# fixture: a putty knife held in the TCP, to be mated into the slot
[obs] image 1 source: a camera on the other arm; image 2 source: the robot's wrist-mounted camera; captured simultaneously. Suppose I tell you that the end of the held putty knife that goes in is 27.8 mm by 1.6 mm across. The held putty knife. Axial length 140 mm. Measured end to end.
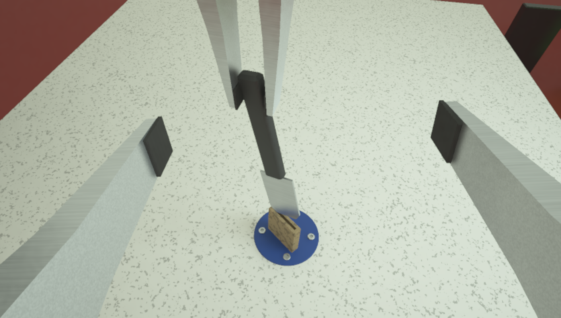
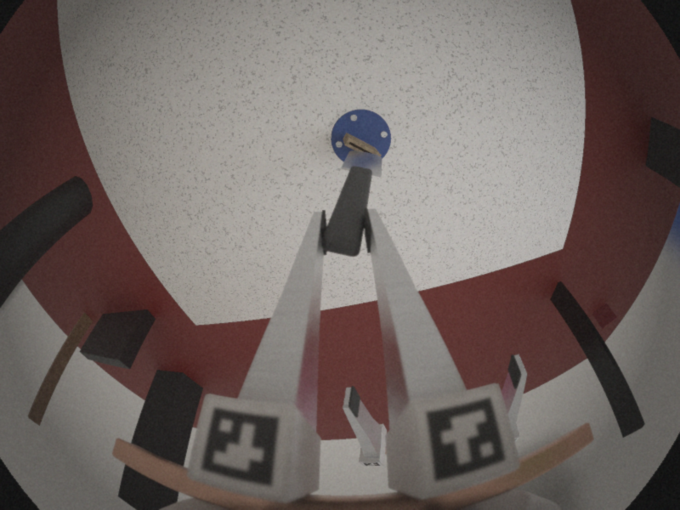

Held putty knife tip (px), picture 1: (286, 215)
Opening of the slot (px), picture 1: (284, 218)
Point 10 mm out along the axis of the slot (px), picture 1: (284, 211)
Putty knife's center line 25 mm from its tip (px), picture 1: (281, 197)
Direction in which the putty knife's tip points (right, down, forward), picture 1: [0.16, 0.69, 0.71]
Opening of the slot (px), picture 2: (363, 150)
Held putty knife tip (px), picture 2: (366, 152)
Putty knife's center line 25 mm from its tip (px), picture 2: (364, 160)
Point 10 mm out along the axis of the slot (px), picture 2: (364, 152)
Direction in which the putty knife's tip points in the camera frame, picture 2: [0.19, -0.59, 0.79]
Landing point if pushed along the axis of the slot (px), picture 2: (365, 151)
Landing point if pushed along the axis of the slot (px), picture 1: (285, 219)

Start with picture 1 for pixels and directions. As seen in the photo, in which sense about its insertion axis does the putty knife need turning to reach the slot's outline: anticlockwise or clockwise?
clockwise

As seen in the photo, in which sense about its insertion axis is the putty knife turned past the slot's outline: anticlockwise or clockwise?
anticlockwise

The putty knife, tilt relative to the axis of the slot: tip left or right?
Right

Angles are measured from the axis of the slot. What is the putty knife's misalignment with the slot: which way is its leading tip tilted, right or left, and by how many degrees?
Right, 12 degrees

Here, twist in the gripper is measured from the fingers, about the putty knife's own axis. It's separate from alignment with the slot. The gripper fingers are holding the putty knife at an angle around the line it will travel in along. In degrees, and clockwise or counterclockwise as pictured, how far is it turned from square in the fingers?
11 degrees, clockwise

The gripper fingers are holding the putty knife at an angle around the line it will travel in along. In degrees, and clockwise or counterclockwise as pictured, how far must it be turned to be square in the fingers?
11 degrees, counterclockwise

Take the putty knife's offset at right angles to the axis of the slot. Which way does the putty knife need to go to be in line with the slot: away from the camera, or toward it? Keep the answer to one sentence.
It needs to go away from the camera.

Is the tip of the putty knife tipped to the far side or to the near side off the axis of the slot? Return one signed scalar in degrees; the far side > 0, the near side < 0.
-1
